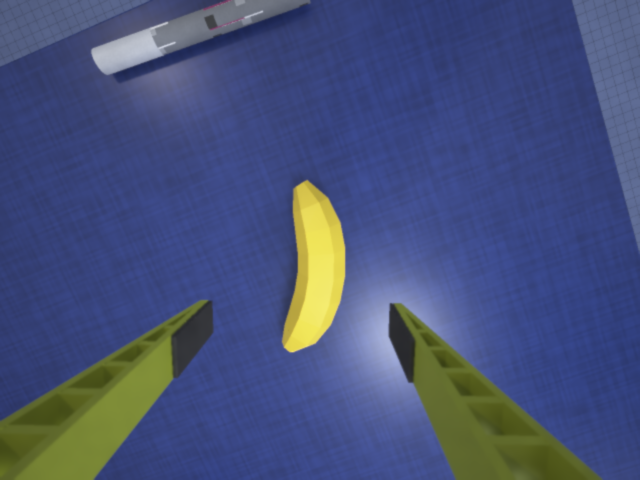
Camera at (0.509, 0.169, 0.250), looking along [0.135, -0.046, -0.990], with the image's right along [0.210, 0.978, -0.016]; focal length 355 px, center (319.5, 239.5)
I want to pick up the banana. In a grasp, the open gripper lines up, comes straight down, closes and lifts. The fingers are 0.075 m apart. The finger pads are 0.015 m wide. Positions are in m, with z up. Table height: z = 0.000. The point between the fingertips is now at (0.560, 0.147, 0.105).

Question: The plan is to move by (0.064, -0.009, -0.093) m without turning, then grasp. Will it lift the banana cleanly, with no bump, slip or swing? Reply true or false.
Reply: false

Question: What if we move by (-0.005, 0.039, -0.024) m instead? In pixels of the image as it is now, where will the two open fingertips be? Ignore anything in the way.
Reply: (304, 273) and (458, 276)

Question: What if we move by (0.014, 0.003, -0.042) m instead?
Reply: (248, 312) and (384, 314)
